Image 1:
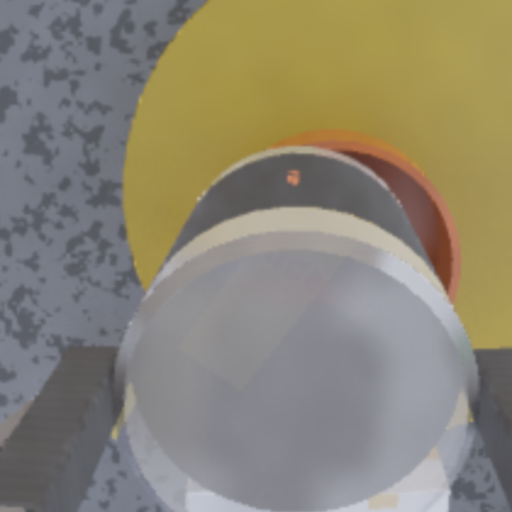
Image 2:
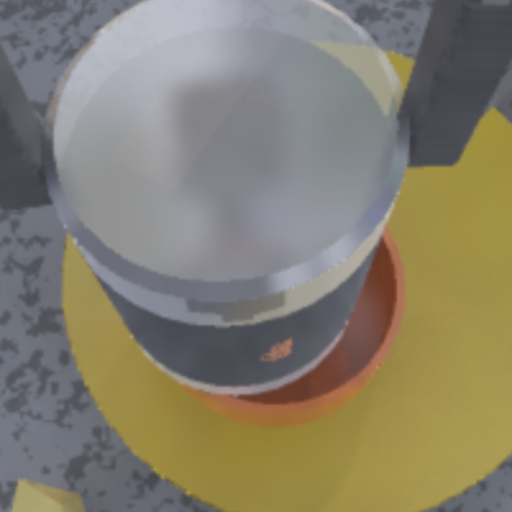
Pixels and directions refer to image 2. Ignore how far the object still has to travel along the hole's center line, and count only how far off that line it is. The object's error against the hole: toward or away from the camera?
Away
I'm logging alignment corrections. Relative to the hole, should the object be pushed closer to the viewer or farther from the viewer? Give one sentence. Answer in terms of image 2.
It should be pushed closer to the viewer.
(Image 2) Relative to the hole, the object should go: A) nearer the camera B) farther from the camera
A
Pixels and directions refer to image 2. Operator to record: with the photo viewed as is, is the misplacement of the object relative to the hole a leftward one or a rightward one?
Leftward
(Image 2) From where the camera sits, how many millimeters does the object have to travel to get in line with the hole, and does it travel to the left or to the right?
8.1 mm, to the right
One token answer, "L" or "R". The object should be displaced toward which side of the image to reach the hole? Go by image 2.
R
